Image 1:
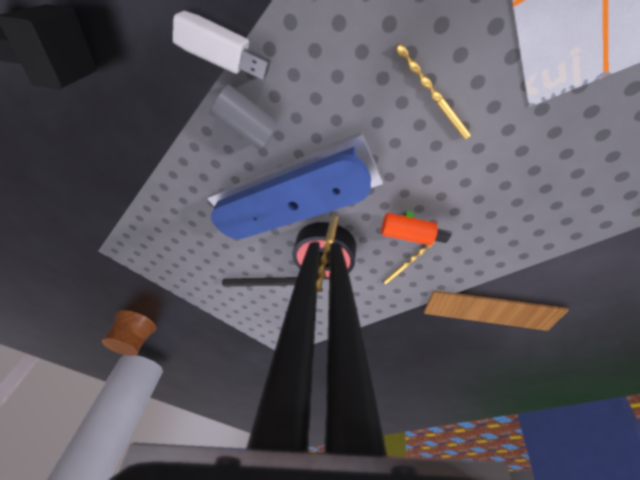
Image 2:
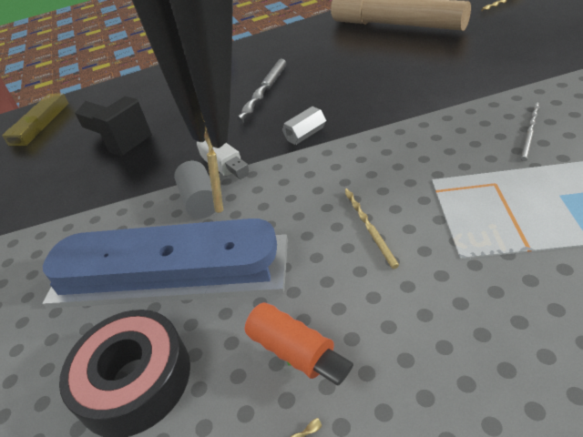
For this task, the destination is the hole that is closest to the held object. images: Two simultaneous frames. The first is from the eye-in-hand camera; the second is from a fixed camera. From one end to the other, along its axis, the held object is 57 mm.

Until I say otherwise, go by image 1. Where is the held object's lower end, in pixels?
[334, 217]
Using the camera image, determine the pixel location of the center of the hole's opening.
[336, 191]
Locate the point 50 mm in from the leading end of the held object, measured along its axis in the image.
[320, 278]
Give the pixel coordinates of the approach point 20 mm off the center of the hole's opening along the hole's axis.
[331, 214]
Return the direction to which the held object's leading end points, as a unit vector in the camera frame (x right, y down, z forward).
[0.15, -0.52, 0.84]
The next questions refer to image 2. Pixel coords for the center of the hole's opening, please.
[229, 245]
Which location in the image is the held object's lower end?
[219, 211]
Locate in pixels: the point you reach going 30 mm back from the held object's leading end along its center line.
[209, 142]
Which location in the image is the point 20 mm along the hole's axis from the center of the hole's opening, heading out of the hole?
[217, 212]
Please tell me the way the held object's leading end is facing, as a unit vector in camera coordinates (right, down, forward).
[0.04, 0.86, 0.51]
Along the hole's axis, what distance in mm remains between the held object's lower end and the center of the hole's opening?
22 mm
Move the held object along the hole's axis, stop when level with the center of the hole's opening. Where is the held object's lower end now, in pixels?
[231, 247]
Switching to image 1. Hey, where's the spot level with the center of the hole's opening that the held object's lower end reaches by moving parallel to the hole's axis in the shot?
[339, 192]
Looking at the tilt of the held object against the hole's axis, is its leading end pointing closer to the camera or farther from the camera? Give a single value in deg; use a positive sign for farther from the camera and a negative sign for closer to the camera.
12
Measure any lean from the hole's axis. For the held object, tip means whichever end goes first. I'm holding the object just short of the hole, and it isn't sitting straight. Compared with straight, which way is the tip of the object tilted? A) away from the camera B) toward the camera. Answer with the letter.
A
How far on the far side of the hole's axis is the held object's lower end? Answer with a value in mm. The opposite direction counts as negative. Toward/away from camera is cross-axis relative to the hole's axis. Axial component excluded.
0
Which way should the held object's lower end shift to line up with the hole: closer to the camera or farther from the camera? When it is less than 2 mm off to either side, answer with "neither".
neither
